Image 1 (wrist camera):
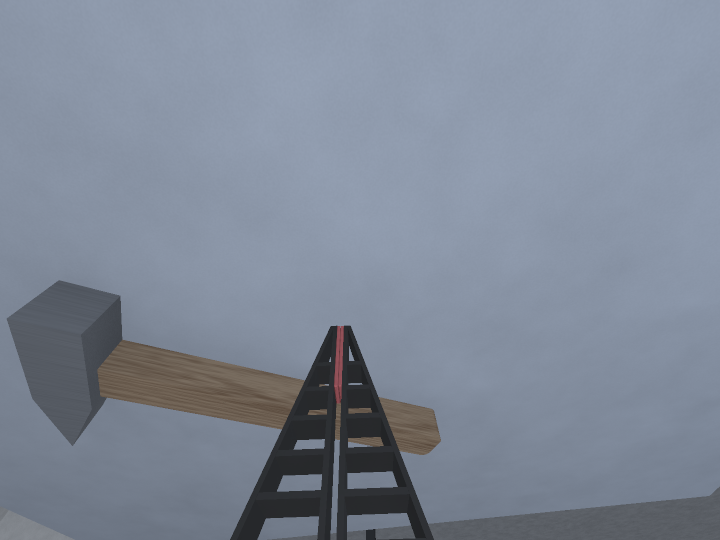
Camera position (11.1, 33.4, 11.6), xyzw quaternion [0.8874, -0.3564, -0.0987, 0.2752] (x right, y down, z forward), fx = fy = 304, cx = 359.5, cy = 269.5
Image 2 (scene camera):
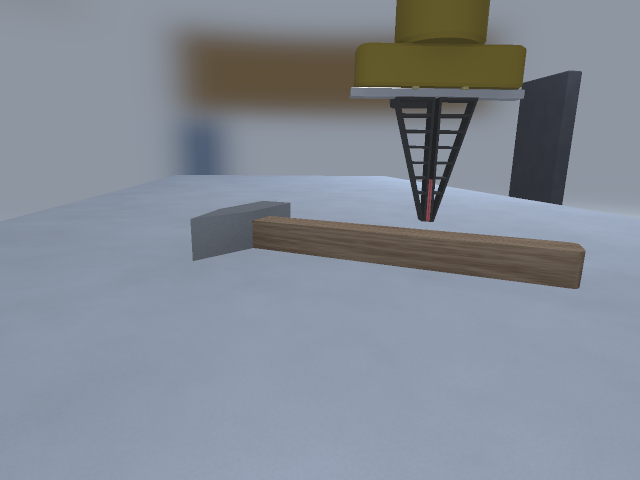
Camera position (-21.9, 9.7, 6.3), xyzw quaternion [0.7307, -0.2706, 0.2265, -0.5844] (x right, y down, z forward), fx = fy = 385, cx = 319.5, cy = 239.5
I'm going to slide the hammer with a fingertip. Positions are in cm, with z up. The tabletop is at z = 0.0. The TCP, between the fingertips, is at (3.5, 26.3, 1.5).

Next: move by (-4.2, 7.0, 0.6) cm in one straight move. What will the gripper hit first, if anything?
Nothing

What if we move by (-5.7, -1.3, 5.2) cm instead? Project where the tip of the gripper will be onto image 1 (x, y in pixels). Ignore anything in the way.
(262, 511)
